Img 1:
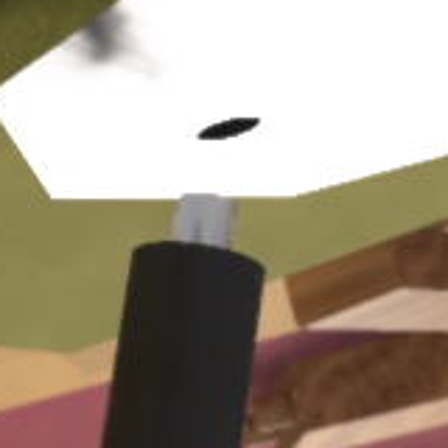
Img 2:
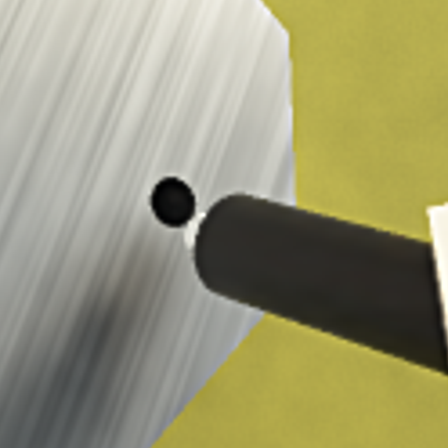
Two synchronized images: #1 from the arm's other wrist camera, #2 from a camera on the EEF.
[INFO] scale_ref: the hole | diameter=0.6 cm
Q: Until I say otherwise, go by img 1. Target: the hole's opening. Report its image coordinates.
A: (229, 128)
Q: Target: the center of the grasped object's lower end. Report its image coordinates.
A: (207, 200)
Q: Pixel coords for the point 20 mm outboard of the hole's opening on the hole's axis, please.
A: (282, 327)
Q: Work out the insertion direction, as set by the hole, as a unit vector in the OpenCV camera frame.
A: [-0.25, -0.93, 0.26]
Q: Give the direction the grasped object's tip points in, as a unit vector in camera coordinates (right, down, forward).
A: [0.13, -0.94, 0.32]
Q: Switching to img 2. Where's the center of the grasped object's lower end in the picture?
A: (201, 235)
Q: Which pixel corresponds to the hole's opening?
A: (173, 202)
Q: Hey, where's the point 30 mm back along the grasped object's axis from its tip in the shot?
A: (380, 289)
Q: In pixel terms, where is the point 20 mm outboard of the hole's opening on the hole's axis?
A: (254, 173)
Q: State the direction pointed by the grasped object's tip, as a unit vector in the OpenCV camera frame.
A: [-0.58, -0.08, 0.81]
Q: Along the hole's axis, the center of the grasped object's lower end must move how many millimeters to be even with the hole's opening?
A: 7 mm
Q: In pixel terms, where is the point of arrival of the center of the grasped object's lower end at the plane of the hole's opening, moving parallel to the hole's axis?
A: (173, 243)
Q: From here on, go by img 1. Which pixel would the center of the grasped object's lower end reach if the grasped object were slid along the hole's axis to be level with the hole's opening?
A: (188, 127)
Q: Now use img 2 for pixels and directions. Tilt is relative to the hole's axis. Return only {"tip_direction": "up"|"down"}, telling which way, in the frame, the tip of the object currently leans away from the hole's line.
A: {"tip_direction": "up"}
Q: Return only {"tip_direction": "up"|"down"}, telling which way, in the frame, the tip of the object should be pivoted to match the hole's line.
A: {"tip_direction": "down"}
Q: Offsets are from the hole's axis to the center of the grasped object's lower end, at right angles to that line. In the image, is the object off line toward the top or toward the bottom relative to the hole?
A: Toward the bottom
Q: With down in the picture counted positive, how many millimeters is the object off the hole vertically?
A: 5 mm
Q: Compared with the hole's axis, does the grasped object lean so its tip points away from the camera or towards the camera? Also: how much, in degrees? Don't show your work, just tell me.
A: towards, 5°
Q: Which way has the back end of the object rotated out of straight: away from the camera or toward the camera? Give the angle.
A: Away from the camera, 5°
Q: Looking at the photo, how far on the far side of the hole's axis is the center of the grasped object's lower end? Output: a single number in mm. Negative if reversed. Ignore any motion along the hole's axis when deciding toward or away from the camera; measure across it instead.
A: -2
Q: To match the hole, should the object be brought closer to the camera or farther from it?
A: Farther
